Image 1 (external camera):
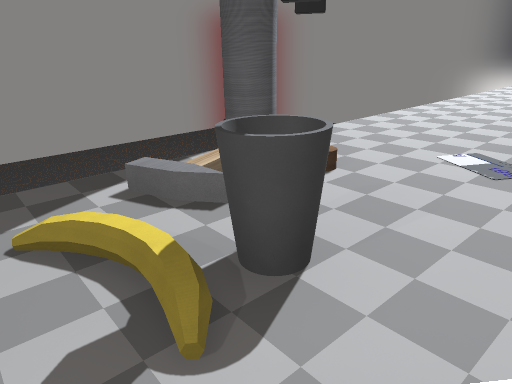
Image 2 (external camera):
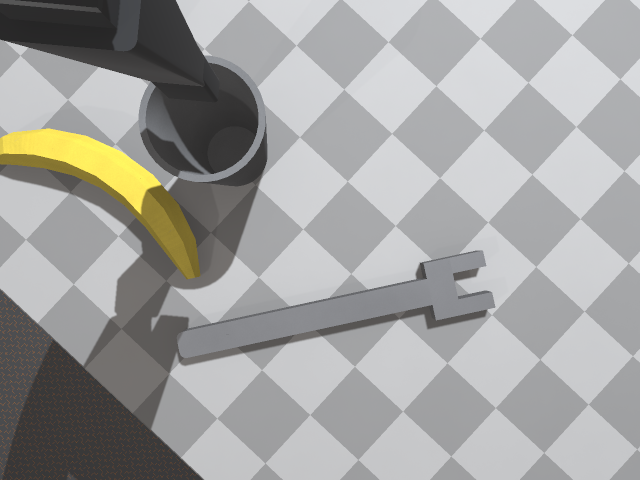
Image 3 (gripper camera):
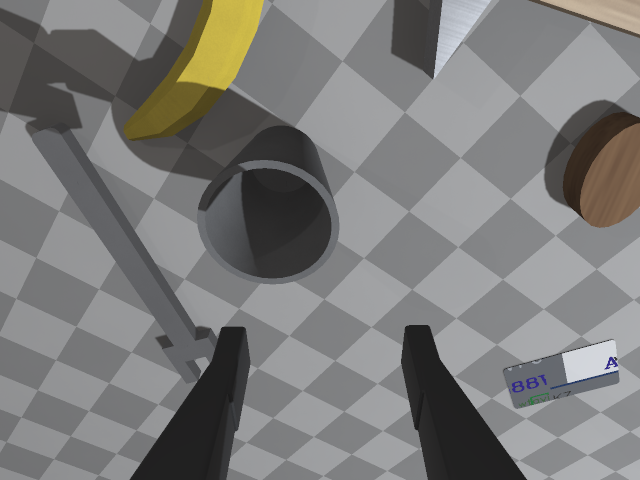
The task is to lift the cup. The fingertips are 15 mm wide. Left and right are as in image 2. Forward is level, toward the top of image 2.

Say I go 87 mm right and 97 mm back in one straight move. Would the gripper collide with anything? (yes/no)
no
